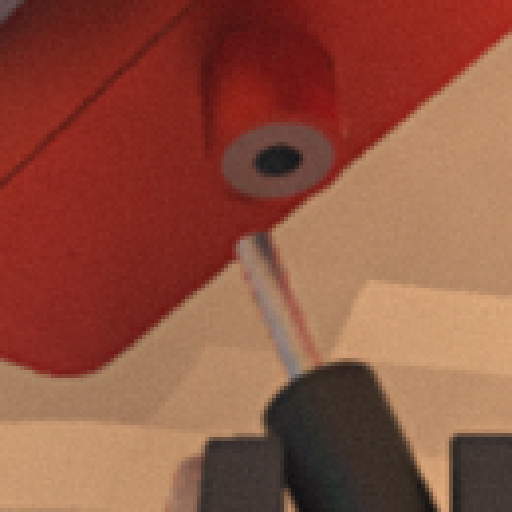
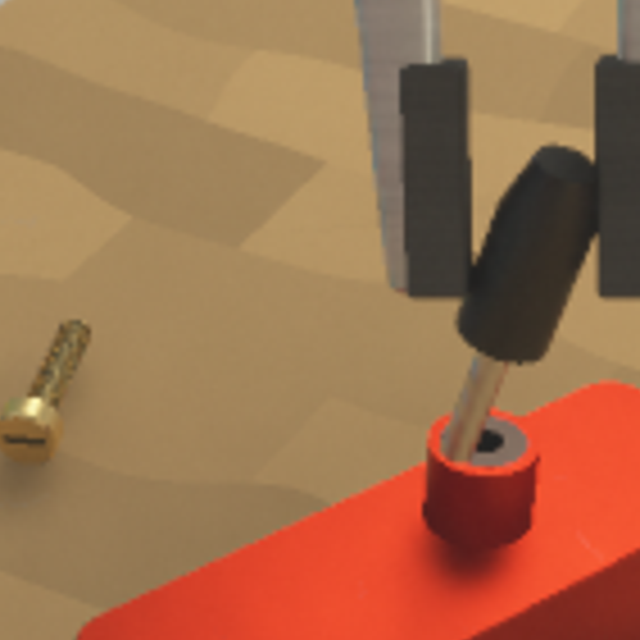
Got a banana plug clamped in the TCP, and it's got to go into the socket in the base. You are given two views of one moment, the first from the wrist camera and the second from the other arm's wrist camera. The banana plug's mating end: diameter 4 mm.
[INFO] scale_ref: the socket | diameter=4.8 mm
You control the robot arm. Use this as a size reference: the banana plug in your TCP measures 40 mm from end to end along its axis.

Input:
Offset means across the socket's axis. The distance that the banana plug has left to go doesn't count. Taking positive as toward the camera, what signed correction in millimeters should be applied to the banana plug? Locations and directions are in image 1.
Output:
+8 mm

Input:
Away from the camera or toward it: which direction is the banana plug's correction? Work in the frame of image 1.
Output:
Toward the camera.

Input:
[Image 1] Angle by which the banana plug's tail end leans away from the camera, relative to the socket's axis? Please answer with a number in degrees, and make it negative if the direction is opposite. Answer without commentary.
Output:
1

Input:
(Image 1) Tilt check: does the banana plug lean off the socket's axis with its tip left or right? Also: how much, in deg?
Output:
14° left

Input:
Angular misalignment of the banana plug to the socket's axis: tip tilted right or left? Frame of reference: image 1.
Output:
Left
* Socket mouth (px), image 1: (278, 160)
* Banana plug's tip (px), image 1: (253, 242)
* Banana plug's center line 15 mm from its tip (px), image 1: (308, 372)
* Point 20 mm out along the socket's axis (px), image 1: (303, 345)
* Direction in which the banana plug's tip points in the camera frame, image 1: [-0.36, -0.59, 0.72]
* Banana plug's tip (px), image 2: (454, 456)
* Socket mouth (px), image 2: (484, 441)
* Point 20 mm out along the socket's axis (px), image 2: (497, 297)
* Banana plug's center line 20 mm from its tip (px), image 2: (507, 318)
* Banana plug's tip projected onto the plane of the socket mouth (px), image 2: (452, 477)
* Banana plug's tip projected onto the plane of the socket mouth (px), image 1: (250, 217)
